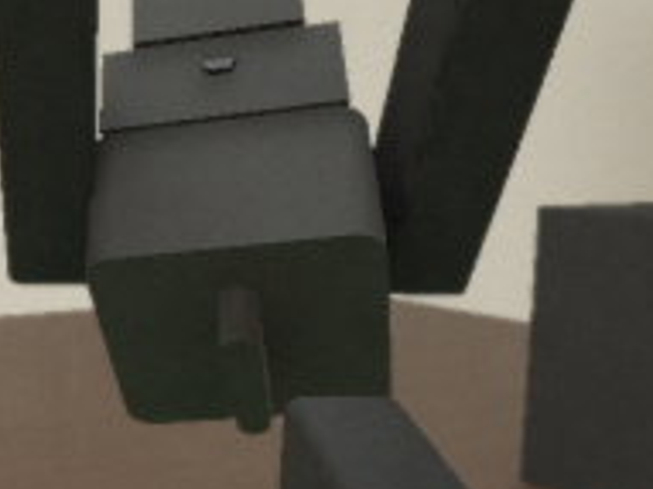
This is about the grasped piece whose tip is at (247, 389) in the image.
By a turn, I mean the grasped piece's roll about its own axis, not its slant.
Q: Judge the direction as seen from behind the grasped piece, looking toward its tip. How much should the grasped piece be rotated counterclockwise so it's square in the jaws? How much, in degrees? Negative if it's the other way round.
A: 11
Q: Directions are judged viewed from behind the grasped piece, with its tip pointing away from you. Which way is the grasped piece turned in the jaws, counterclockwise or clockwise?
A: clockwise
